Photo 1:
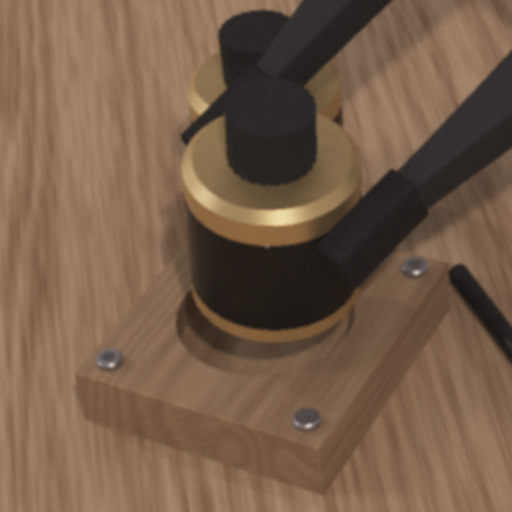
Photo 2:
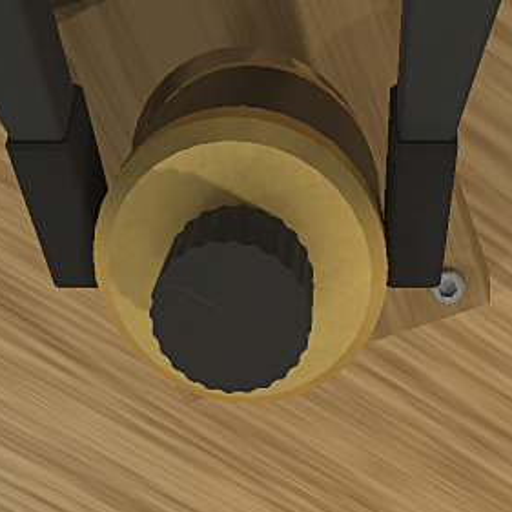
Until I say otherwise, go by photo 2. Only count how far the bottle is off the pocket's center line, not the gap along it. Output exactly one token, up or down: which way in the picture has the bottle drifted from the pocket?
up
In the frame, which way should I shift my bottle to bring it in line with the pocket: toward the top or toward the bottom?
bottom
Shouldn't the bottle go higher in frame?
No
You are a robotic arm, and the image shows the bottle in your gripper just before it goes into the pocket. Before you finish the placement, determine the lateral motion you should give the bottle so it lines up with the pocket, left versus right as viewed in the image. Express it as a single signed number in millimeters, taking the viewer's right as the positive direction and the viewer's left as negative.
-2.9 mm
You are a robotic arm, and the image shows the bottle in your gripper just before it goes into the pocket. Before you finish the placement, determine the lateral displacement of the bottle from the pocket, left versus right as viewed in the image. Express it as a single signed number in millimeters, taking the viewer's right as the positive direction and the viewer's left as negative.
+2.9 mm
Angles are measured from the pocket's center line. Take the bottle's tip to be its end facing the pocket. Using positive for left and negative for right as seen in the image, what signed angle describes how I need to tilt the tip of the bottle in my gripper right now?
-6°
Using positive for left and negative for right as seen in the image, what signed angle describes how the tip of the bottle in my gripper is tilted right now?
6°
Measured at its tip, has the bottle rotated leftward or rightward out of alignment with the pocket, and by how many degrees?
Leftward, 6°
